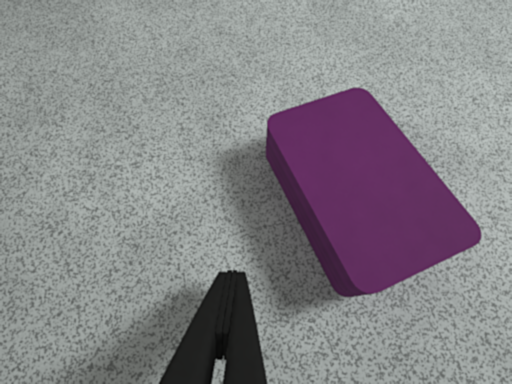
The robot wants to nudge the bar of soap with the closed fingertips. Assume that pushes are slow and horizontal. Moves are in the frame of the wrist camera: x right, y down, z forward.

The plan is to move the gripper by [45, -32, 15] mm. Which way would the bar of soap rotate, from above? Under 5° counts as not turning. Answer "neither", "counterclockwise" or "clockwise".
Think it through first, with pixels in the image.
The push goes from [232, 280] to [328, 203].
In the image, it goes mostly right.
The center of mass is at [352, 184].
The push's line passes through the center of mass.
Pushing right, through the center of mass, slides it with almost no turn.
Answer: neither
